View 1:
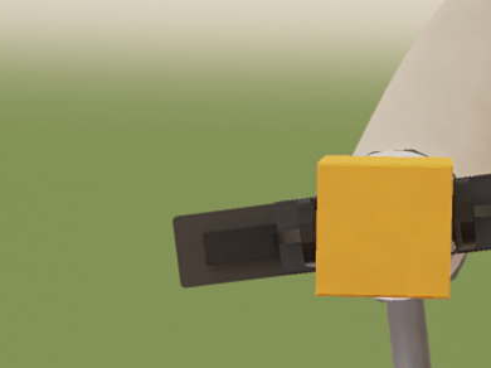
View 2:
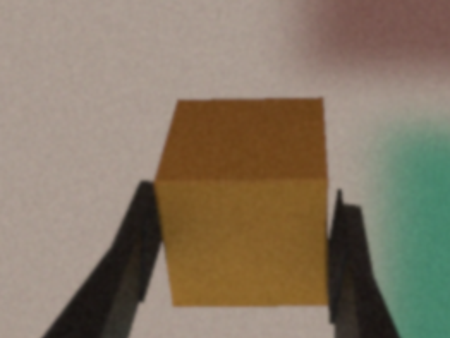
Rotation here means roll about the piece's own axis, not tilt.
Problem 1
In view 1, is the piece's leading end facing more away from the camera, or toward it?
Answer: toward
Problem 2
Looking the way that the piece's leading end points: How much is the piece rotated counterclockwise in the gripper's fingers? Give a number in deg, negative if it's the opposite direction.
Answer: 8
